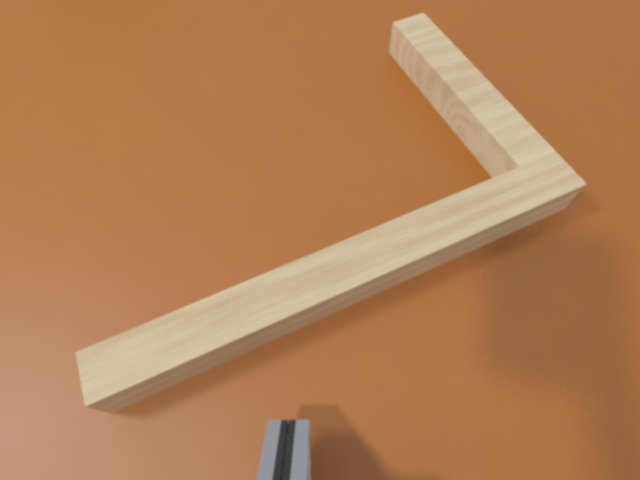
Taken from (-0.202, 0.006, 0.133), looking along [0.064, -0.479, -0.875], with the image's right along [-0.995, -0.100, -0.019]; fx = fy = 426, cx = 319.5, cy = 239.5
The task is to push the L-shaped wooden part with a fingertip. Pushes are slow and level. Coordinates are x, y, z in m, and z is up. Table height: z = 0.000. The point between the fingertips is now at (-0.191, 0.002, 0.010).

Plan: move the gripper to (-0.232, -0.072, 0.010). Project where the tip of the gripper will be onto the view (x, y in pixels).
(438, 221)

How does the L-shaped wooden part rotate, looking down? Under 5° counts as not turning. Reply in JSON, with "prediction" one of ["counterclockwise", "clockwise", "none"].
{"prediction": "none"}
